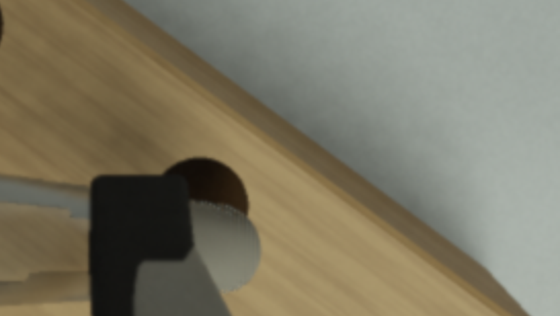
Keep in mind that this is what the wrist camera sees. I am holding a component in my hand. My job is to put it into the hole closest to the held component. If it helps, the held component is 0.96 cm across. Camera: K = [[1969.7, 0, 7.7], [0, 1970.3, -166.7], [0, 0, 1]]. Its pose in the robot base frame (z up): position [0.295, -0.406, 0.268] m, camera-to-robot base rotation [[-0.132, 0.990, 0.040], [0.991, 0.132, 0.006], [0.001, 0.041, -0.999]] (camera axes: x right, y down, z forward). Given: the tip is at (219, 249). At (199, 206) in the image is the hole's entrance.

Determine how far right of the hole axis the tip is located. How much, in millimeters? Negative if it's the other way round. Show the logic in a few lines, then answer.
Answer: Tip at (219, 249), hole at (199, 206)
Gap along the axis ≈ 14.6 mm
Pushed straight in, it lands at (205, 217)
Its miss has a component of 6.5 px right
Scale that way ≈ 8.6 px/mm
Offset = 6.5 / 8.6 = 0.8 mm
Final answer: +0.8
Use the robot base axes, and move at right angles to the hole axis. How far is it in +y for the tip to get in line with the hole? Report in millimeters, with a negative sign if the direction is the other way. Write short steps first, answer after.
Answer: Move right ≈ -0.8 mm, along [-0.13, 0.99, 0.00]
Move down in the image ≈ -1.3 mm, along [0.99, 0.13, 0.00]
y: -0.8 × 0.99 + -1.3 × 0.13 = -1.0 mm
Final answer: -1.0
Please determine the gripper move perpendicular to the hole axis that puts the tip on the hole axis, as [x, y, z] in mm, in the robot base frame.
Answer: [-1.2, -0.9, 0.0]
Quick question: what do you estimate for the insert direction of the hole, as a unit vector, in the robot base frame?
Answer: [0.00, 0.00, -1.00]
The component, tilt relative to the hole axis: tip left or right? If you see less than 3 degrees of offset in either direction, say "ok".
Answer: Right
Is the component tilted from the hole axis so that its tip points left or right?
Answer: Right
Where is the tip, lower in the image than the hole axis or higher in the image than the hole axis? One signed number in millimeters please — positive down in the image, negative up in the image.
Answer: +1.3
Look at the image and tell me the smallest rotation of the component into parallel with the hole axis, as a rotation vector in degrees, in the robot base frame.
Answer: [-20, 12, 0]
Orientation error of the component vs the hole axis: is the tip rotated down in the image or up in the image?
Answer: Down
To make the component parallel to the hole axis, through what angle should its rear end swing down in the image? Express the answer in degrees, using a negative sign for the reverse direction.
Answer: +14
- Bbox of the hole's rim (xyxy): [150, 157, 248, 254]
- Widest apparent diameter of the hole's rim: 99 px
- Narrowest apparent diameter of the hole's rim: 97 px
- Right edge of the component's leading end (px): (258, 249)
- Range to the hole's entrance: 23.4 cm
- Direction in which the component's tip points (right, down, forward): [0.32, 0.20, 0.93]
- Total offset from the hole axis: 1.5 mm
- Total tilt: 24 degrees
